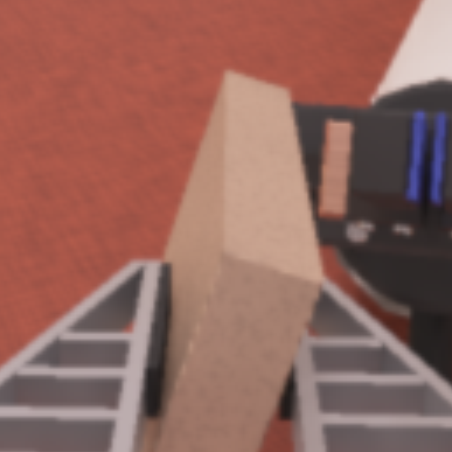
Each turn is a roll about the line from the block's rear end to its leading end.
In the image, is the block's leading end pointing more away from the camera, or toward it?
Away

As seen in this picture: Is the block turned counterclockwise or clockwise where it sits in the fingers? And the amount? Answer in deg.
Clockwise, 17°

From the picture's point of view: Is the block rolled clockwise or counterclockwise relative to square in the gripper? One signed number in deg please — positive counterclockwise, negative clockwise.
-17
